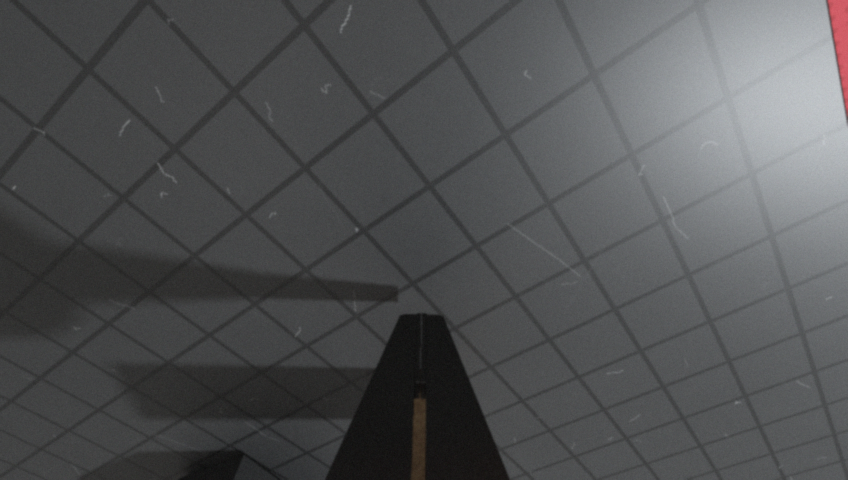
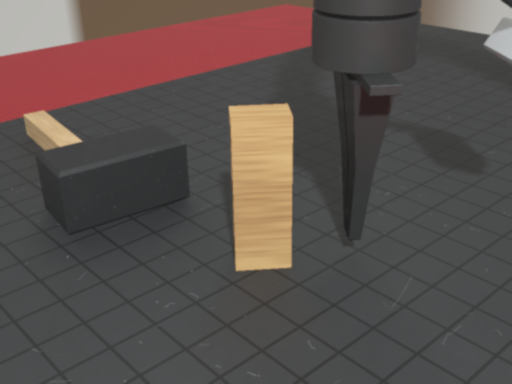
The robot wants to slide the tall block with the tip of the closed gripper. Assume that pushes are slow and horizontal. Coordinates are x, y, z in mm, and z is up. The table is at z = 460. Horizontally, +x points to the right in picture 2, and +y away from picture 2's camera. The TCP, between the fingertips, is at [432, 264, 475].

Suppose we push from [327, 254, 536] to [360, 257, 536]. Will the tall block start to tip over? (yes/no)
yes
